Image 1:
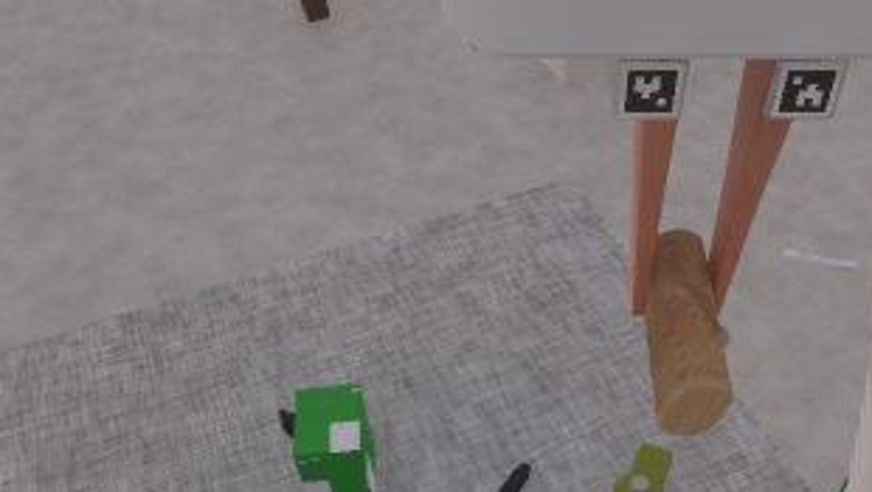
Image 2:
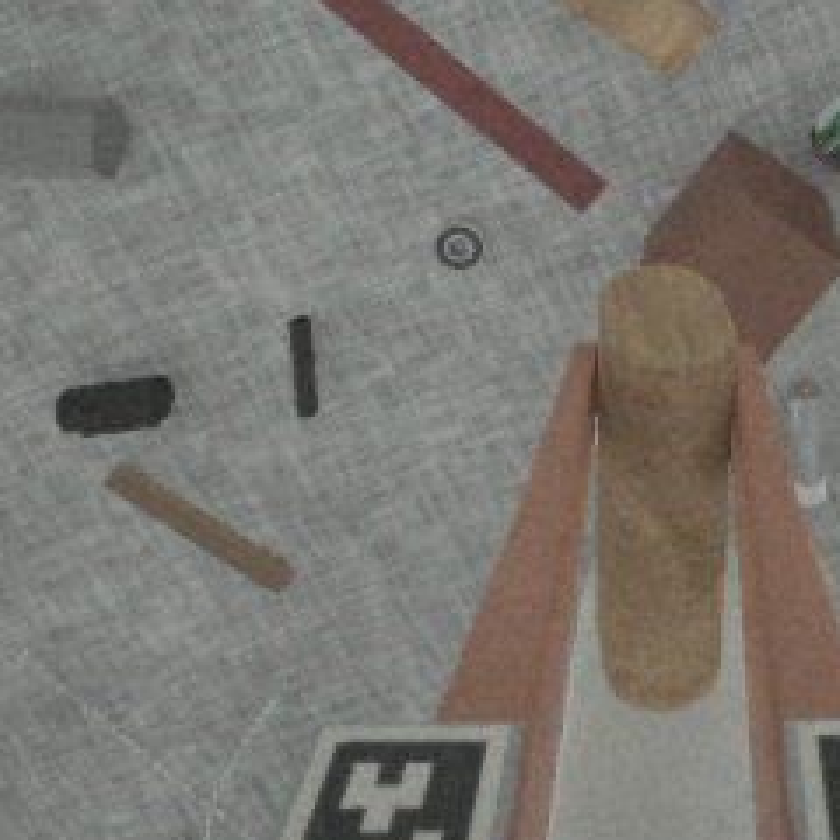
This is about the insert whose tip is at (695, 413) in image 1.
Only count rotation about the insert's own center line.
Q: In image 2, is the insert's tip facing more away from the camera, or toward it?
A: away
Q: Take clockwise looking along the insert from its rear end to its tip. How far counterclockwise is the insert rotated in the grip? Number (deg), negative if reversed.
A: +11
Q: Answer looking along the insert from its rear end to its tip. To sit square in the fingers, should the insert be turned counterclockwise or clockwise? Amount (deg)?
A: clockwise, 11 degrees
